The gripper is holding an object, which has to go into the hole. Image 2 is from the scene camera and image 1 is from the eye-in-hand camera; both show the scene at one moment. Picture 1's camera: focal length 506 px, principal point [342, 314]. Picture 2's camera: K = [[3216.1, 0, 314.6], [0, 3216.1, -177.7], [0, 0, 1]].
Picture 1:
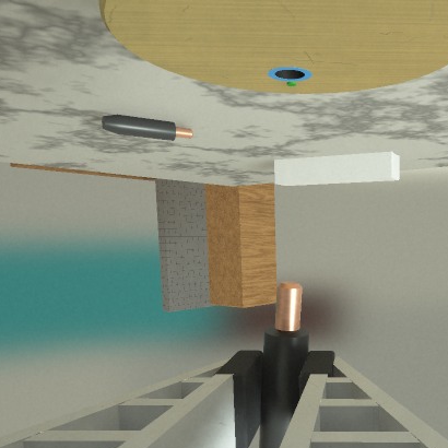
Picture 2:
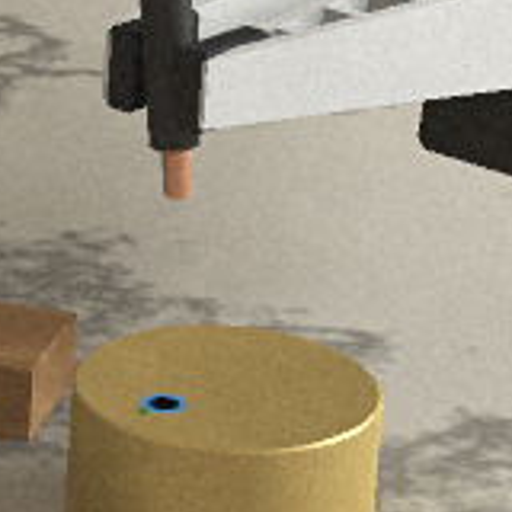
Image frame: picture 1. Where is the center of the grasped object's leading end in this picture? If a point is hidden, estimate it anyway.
[289, 282]
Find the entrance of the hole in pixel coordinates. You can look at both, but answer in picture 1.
[289, 74]
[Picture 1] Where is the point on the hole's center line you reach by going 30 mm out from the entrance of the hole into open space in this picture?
[292, 221]
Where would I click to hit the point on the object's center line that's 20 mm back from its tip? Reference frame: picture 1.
[284, 369]
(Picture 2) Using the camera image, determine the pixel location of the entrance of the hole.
[163, 403]
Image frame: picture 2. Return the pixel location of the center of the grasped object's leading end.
[178, 196]
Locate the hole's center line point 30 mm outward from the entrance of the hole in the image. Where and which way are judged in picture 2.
[173, 262]
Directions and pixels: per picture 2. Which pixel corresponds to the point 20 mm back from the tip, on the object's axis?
[172, 99]
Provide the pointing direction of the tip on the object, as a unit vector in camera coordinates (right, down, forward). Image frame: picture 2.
[0.05, 0.97, 0.25]
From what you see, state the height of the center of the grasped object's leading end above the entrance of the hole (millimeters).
43.2 mm
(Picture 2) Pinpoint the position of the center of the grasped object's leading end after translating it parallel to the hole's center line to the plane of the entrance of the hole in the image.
[164, 400]
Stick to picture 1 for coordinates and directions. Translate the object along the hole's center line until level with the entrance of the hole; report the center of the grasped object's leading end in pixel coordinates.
[285, 72]
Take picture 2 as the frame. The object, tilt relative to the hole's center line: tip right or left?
Right
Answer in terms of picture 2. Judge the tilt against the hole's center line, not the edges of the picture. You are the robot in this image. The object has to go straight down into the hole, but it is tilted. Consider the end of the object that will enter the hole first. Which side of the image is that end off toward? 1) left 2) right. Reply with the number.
2
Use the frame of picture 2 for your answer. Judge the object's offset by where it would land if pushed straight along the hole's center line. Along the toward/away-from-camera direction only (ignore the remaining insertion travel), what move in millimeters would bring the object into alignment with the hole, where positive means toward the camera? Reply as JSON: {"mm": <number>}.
{"mm": 1.4}
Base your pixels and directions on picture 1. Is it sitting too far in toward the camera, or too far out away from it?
Too far in toward the camera
